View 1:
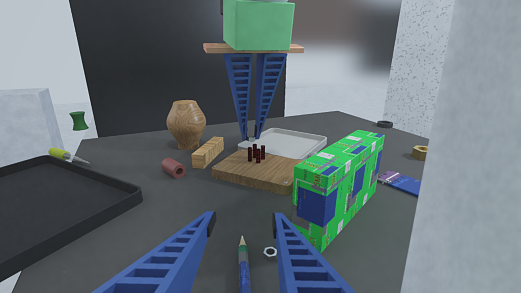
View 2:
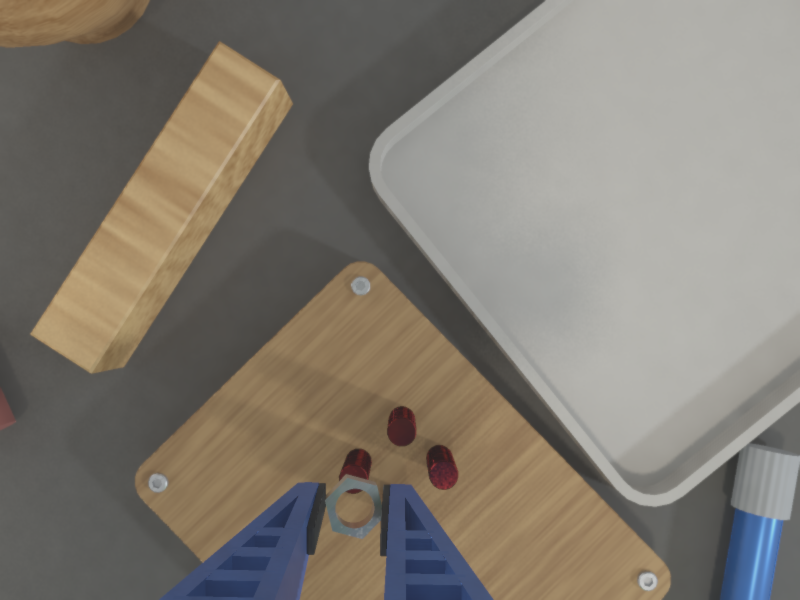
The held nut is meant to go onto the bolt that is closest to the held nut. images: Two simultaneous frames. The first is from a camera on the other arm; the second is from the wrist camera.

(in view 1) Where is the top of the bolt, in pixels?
(249, 147)
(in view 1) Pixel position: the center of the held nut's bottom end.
(250, 140)
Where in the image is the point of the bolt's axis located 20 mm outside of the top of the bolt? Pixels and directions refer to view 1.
(249, 132)
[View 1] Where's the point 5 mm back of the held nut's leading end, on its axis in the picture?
(251, 136)
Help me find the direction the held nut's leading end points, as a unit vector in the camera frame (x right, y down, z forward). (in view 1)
[-0.08, 0.97, 0.24]
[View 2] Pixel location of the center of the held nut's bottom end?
(353, 503)
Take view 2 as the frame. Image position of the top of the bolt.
(353, 479)
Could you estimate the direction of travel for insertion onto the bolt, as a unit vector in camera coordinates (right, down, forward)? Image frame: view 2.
[0.00, 0.01, 1.00]
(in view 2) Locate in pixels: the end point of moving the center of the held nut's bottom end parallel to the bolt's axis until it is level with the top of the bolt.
(356, 490)
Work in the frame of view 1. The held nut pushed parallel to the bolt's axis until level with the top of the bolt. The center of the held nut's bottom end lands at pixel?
(250, 148)
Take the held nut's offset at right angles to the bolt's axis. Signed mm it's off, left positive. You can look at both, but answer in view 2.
-1 mm
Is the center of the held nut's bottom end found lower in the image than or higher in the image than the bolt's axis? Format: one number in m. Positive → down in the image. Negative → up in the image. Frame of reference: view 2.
0.002
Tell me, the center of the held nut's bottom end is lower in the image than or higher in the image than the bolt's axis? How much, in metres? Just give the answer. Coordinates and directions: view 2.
lower, 0.002 m
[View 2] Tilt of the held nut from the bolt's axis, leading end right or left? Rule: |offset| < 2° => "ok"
left
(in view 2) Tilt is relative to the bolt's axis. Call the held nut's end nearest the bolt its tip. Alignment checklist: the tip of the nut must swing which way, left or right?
right
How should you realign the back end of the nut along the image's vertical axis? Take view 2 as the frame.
Tilt it down
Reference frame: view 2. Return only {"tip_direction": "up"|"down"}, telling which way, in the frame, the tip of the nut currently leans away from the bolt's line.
{"tip_direction": "down"}
